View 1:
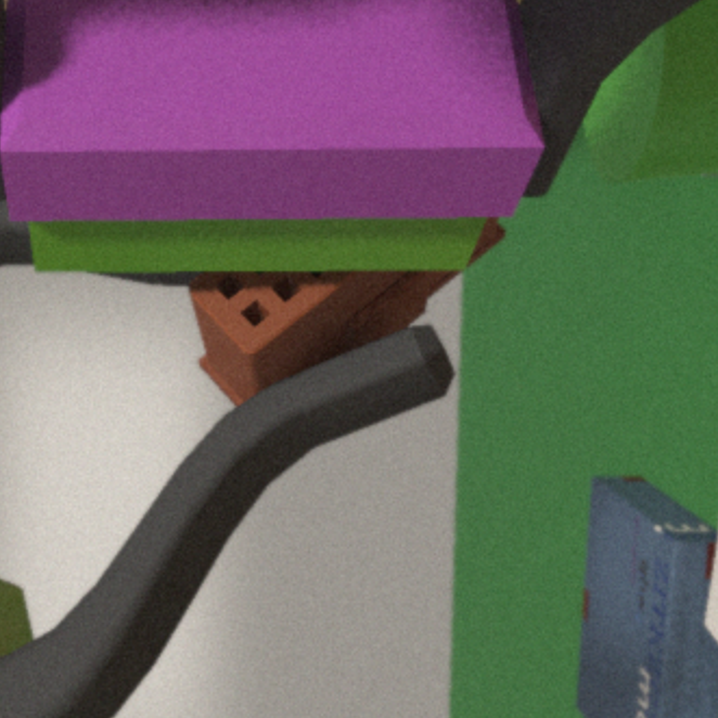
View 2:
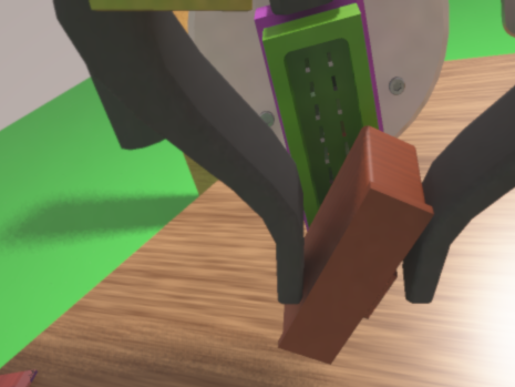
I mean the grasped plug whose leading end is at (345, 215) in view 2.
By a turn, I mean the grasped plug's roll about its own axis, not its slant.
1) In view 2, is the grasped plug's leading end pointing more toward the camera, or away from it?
Away

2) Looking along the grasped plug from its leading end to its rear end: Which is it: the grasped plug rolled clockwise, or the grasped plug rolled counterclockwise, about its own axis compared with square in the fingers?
Counterclockwise

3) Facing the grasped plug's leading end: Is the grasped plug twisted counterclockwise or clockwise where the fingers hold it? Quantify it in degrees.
Counterclockwise, 23 degrees
